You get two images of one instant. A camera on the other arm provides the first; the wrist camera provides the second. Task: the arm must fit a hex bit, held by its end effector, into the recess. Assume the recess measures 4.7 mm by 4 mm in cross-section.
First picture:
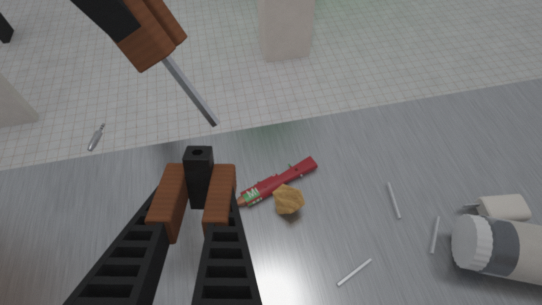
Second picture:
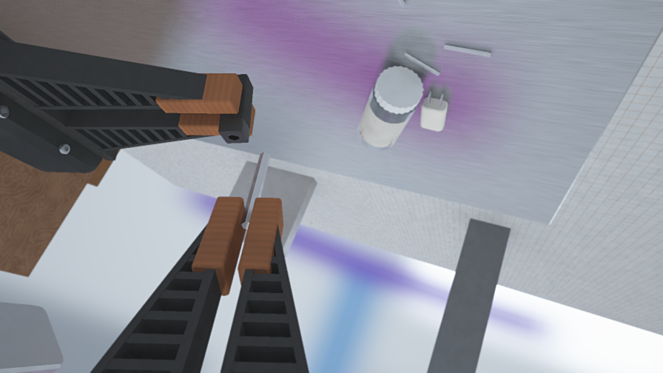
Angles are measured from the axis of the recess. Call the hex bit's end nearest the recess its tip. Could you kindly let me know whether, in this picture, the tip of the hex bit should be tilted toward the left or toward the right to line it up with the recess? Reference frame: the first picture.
The tip should be tilted toward the left.
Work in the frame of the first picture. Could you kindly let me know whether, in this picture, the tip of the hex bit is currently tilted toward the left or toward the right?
The tip is tilted toward the right.
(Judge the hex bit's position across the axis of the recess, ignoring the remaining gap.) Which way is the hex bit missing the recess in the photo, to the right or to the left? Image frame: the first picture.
It's missing it to the right.
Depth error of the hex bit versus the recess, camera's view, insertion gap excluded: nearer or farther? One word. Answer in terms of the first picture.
farther
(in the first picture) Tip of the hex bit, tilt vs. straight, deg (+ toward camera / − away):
10°
